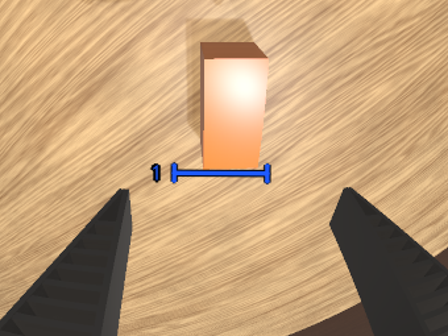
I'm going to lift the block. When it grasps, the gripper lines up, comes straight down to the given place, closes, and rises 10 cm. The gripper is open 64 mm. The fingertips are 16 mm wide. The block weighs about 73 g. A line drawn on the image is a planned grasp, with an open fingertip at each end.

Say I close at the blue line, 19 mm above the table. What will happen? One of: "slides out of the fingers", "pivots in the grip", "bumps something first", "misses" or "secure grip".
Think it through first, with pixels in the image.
Open fingertips: (174, 172) and (267, 173)
Way in: clear.
Between the pads: nothing. They close 8 mm to the side of it.
Answer: misses
